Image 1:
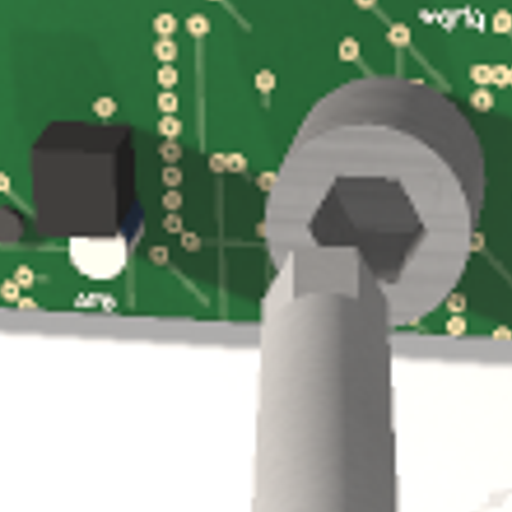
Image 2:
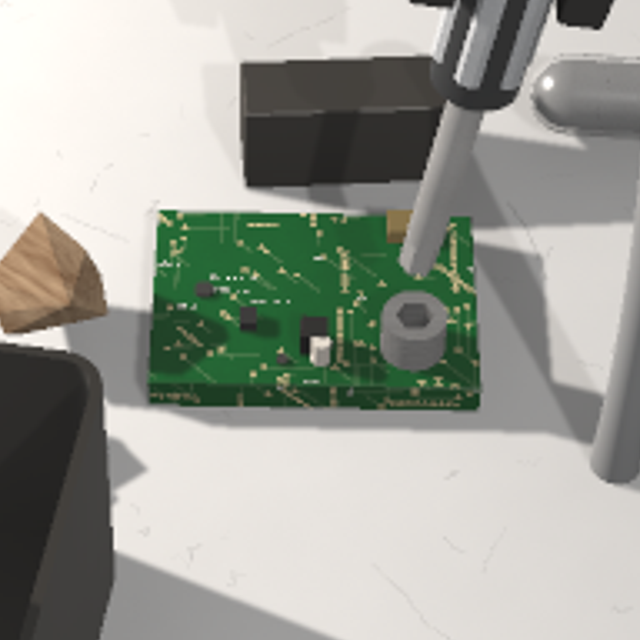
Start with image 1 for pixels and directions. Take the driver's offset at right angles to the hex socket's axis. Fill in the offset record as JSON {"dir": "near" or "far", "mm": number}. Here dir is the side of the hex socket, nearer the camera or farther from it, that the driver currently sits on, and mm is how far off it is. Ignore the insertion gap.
{"dir": "near", "mm": 1.0}

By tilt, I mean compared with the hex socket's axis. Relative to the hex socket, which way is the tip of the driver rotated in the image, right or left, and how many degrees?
Left, 8.2 degrees

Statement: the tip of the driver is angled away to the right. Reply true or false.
false

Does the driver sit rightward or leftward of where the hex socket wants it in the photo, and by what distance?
Leftward, 1.2 mm
